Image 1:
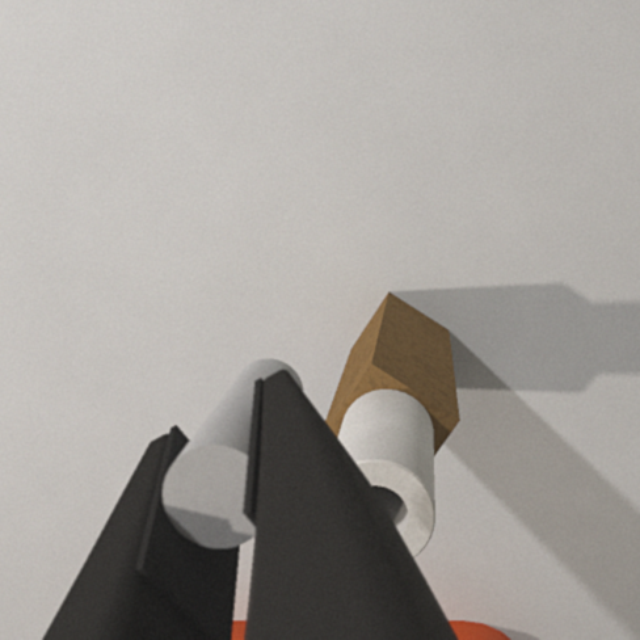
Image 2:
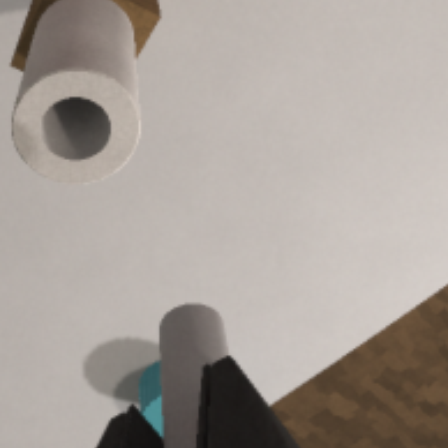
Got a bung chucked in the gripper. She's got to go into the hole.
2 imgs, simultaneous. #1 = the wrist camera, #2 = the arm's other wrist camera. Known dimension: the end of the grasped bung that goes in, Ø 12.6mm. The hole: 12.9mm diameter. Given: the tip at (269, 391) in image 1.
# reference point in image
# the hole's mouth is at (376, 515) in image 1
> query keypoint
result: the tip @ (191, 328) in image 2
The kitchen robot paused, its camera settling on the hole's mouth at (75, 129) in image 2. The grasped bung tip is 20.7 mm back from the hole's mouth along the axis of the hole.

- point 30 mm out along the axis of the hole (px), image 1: (365, 598)
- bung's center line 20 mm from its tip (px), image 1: (248, 434)
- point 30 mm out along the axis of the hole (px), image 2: (68, 223)
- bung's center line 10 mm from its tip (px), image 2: (195, 367)
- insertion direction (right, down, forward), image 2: [-0.18, -0.62, 0.76]
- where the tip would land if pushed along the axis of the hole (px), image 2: (181, 259)
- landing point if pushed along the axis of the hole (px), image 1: (289, 359)

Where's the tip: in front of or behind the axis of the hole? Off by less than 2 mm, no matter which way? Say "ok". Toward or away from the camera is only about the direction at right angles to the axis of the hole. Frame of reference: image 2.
behind

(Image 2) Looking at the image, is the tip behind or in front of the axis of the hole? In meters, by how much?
0.0311 m behind

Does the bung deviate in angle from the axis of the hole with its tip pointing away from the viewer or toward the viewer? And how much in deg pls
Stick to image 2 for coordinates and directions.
0°
